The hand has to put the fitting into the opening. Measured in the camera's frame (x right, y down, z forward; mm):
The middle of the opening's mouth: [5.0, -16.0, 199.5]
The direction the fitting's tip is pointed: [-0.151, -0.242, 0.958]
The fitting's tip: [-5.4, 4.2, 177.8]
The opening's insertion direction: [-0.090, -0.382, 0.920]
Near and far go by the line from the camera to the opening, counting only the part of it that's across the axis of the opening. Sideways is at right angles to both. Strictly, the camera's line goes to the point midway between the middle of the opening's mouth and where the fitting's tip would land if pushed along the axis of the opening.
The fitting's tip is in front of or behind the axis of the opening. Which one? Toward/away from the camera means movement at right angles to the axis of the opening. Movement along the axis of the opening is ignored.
Behind

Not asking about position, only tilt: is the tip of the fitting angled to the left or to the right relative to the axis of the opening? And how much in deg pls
Left, 5°

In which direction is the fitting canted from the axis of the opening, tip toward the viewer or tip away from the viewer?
Away

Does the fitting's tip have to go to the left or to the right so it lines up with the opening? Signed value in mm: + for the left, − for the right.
-15
